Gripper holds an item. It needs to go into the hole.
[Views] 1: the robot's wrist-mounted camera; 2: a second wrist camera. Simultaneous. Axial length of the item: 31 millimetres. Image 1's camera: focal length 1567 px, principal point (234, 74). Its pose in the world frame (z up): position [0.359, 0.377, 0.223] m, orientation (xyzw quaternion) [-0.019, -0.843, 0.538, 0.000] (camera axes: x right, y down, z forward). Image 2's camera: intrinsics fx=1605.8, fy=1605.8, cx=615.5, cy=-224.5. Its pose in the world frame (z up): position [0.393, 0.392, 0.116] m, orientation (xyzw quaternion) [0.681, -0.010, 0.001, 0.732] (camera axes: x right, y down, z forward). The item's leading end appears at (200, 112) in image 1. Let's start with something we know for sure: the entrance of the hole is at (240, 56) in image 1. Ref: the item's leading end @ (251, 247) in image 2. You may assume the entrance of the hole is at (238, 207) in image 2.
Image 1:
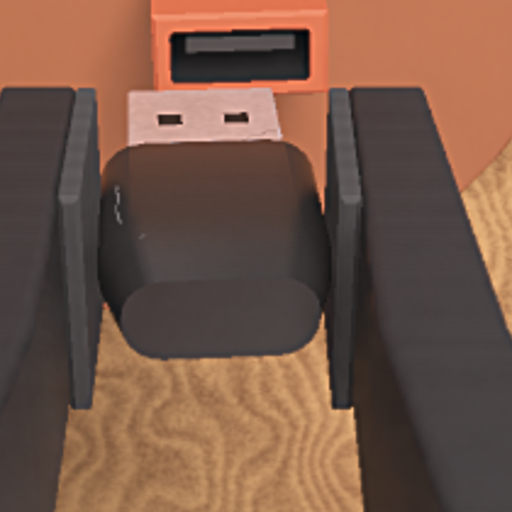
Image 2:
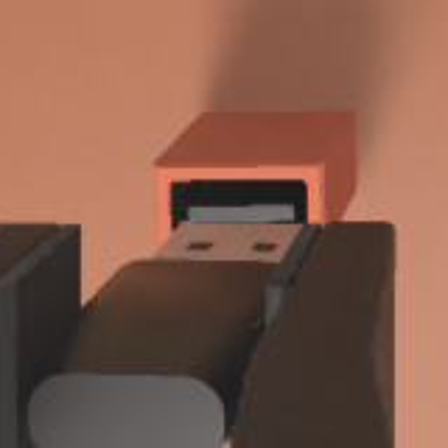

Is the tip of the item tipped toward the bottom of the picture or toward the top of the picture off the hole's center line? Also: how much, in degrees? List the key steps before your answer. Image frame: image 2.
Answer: Tip at (251, 247)
30 mm back along its center line: (129, 414)
If it were straight, that would be at (143, 413)
The difference has a component of 1.0 px toward the bottom of the picture
At about 14.62 px/mm, that's 1.0 / 14.62 = 0.1 mm
Its tail end leans asin(0.1 / 30) = 0° that way
Answer: 0 degrees

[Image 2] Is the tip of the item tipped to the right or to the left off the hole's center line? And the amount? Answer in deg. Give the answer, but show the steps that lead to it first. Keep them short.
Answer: Tip at (251, 247)
30 mm back along its center line: (129, 414)
If it were straight, that would be at (143, 413)
The difference has a component of 14.2 px to the left
At about 15.05 px/mm, that's 14.2 / 15.05 = 0.9 mm
Its tail end leans asin(0.9 / 30) = 2° that way, so its tip points to the right
Answer: right, 2 degrees

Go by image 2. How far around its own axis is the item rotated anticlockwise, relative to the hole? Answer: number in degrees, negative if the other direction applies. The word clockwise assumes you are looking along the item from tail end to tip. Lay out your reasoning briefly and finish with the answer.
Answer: Across its tip, its midline runs from (181, 246) to (321, 249)
Matched to the hole, that would run from (181, 247) to (321, 247)
So it's rolled about 1° clockwise
Answer: -1
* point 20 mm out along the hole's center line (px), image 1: (249, 161)
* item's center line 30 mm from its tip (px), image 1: (220, 312)
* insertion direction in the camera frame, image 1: [-0.03, -0.42, 0.91]
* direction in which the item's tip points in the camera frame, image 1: [-0.06, -0.42, 0.91]
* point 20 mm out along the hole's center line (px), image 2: (176, 293)
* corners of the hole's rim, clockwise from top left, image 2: (168, 180), (307, 178), (309, 234), (170, 235)
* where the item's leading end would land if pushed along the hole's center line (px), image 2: (279, 204)
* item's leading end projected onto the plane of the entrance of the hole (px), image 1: (198, 59)

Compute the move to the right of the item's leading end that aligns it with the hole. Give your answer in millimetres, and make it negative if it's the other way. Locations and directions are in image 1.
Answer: 3.8

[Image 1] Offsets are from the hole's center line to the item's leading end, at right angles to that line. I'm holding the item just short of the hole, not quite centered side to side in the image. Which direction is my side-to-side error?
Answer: Leftward.

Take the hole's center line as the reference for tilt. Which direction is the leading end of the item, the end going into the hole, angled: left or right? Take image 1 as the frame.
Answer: left

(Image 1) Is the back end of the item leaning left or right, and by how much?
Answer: Right, 2°
